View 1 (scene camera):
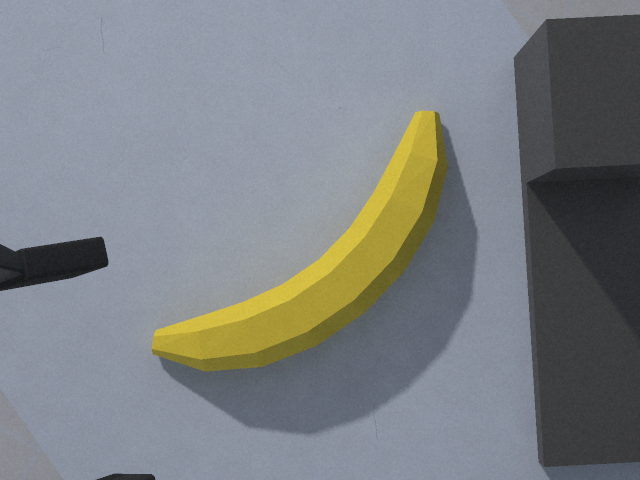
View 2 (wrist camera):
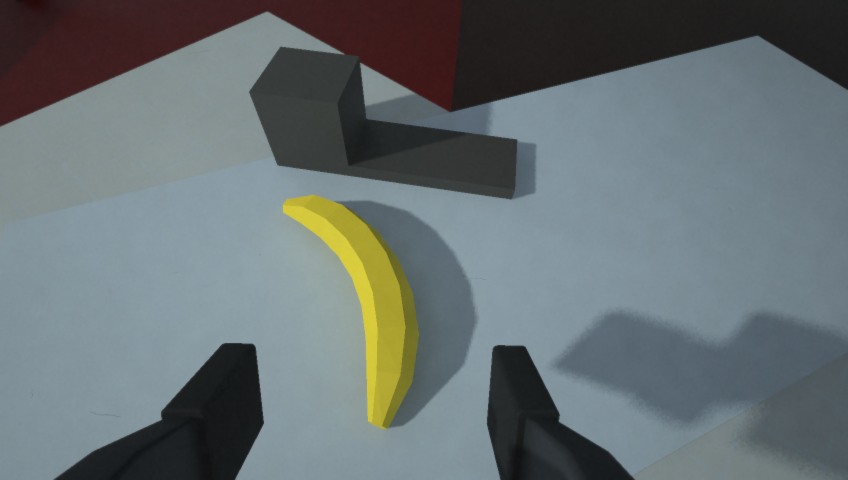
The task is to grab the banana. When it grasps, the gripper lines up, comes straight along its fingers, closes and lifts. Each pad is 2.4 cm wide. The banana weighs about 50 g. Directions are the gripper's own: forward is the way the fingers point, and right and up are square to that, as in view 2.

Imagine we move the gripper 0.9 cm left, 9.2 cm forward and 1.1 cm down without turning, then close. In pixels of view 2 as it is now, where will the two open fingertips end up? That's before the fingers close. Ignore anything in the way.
(313, 290) and (437, 292)

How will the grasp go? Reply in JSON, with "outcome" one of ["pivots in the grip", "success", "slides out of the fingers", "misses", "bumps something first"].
{"outcome": "success"}
